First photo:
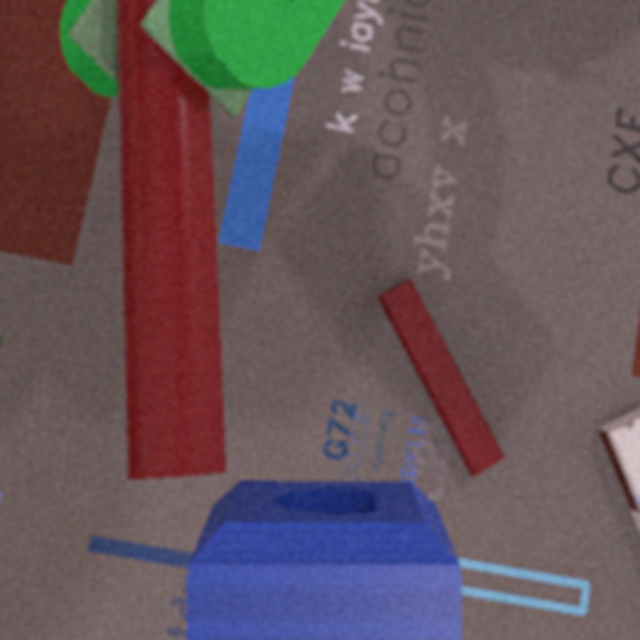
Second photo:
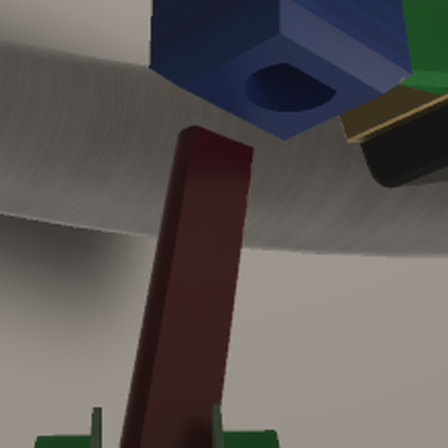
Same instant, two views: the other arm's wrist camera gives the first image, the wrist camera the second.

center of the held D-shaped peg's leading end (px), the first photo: (184, 474)
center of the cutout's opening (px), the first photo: (336, 500)
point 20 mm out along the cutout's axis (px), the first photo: (337, 224)
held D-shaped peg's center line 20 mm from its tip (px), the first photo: (174, 202)
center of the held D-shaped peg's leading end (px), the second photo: (215, 145)
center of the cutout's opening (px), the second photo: (290, 88)
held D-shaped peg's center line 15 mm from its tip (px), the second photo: (193, 285)
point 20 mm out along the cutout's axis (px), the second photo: (302, 287)
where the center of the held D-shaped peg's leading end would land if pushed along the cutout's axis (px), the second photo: (215, 129)
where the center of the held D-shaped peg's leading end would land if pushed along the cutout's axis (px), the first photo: (183, 501)
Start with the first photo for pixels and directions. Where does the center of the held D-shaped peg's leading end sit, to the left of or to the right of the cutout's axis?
left
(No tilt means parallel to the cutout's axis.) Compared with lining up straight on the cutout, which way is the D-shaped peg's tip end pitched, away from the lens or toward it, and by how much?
Toward the lens, 8°
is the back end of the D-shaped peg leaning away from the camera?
yes
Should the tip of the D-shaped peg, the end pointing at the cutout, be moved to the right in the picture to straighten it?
No
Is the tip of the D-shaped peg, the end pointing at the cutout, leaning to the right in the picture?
Yes
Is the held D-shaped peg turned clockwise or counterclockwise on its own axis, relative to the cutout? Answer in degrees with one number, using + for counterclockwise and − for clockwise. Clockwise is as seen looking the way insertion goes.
19
